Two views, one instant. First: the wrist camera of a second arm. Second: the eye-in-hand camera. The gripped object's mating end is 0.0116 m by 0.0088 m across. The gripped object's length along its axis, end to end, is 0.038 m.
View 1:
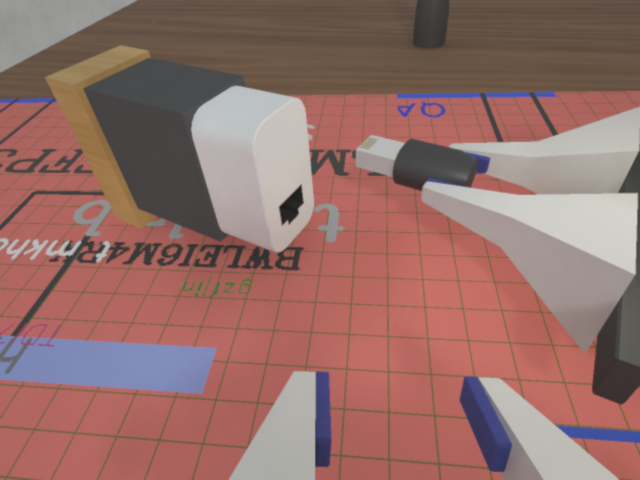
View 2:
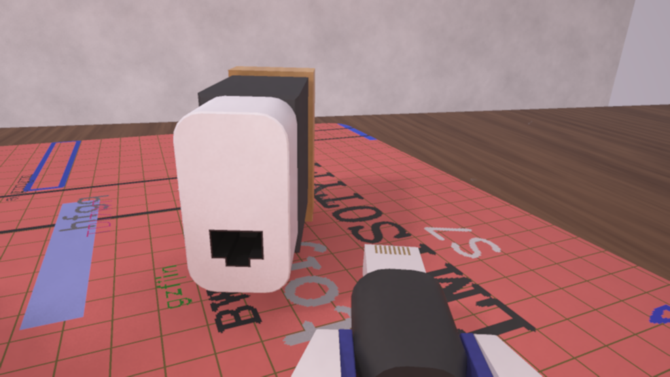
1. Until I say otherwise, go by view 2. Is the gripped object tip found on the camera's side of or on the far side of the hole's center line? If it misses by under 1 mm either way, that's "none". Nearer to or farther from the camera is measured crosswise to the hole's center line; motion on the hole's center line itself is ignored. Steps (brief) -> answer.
View 2: tip at (389, 258), hole at (236, 244)
View 1: tip at (363, 150), hole at (291, 204)
Let g be the gap along the axis, d the offset away from view 2's camera, and s the offset to the right in view 2
s ≈ 35.3 mm
In view 2 it looks -10.1 mm out along the axis: 0.51 g + 0.81 d - 0.28 s = -10.1
In view 1 it looks 18.0 mm out along the axis: 0.87 g + 0.31 d + 0.38 s = 18.0
Solving: g = 6.9 mm, d = -4.6 mm
So: Camera's side
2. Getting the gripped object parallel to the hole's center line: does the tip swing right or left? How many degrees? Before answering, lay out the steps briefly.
Tip at (389, 258)
30 mm back along its center line: (407, 354)
If it were straight, that would be at (411, 354)
The difference has a component of 4.1 px left
At about 6.29 px/mm, that's 4.1 / 6.29 = 0.7 mm
Its back end leans asin(0.7 / 30) = 1° that way, so its tip points right
So: Left, 1 degree
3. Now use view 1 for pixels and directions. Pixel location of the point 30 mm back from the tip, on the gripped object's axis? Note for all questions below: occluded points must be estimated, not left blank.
(445, 172)
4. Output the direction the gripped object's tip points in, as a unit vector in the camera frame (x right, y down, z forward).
[-0.85, -0.32, 0.42]
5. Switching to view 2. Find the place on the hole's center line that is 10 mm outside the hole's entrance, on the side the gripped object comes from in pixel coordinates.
(226, 266)
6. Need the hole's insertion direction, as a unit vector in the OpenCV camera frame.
[0.01, -0.37, 0.93]
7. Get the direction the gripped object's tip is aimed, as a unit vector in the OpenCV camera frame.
[0.03, -0.37, 0.93]
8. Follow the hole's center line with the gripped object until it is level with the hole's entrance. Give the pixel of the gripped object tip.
(386, 243)
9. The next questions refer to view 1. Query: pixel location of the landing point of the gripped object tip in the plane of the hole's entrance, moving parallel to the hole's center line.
(345, 146)
